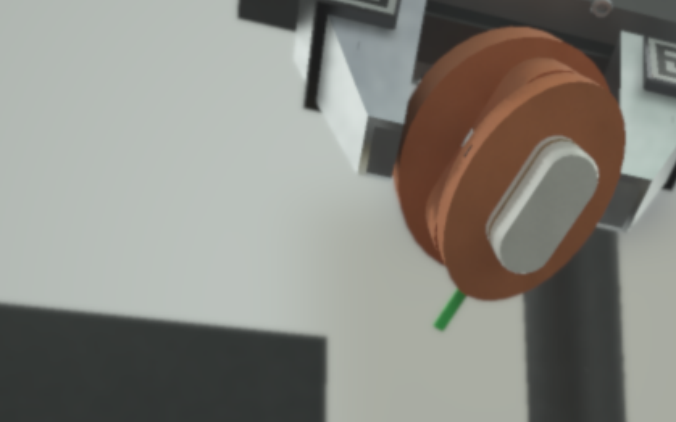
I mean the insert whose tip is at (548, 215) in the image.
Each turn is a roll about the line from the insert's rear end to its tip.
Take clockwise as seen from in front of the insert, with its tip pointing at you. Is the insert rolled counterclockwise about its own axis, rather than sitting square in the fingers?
No

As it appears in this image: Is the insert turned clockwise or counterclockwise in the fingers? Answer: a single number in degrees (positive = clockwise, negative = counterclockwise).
20
